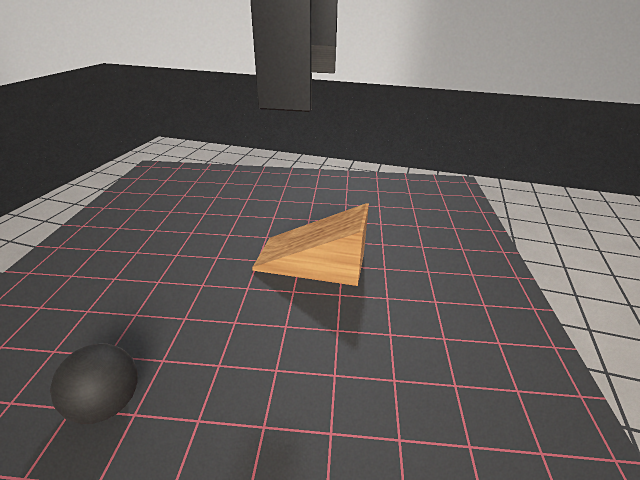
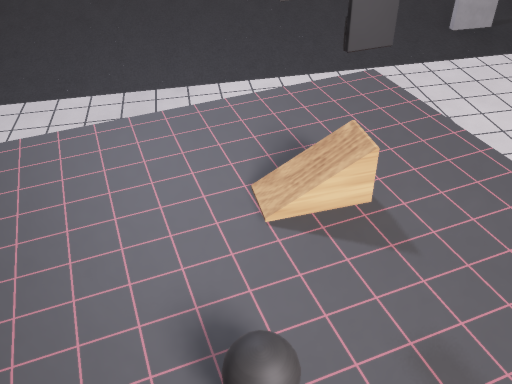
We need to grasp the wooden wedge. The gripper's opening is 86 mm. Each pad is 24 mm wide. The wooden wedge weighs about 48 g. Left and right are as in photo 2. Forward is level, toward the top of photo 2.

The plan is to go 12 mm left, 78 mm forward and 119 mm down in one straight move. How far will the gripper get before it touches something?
About 115 mm
